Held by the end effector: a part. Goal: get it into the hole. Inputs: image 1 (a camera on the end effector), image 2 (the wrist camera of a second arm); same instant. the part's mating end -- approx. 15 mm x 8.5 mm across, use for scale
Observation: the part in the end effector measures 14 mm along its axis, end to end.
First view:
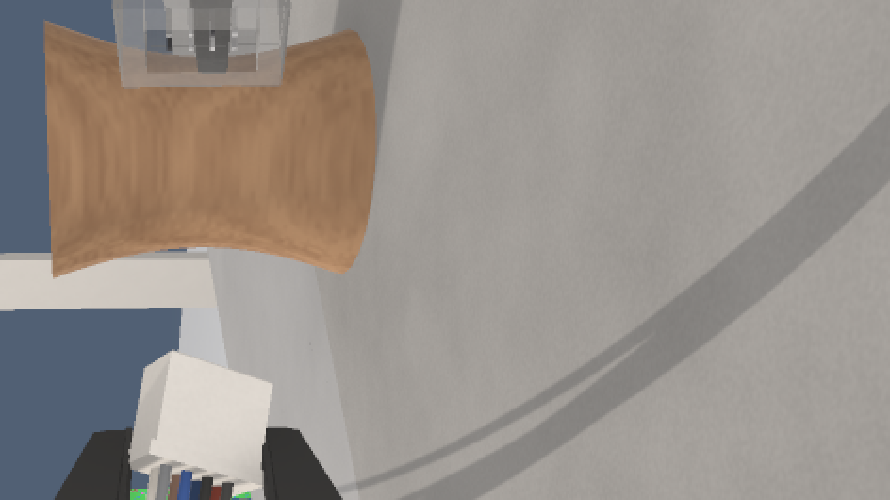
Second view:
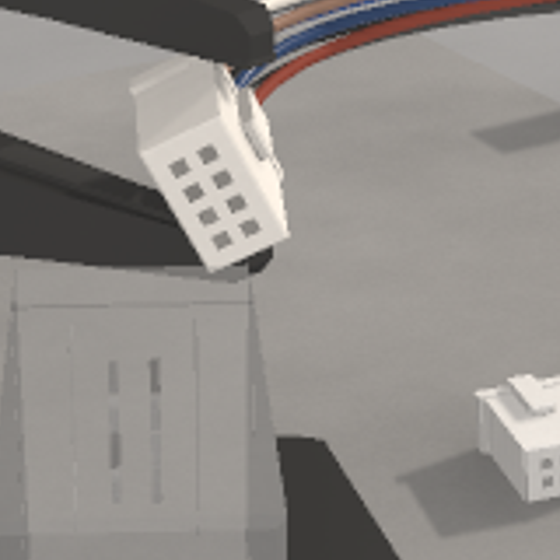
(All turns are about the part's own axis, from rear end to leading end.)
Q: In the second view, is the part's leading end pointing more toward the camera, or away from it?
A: Toward
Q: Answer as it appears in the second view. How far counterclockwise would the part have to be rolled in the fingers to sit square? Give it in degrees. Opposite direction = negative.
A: -27.0
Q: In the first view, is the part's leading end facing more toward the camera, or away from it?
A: Away
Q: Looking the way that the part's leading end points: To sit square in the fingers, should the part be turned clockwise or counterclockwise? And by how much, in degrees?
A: Counterclockwise, 27.0°
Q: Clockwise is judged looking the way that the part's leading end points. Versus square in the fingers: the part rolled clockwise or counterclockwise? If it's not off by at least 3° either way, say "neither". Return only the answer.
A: Clockwise
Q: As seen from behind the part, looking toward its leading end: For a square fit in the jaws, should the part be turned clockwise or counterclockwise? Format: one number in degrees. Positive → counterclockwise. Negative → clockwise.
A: 27.0
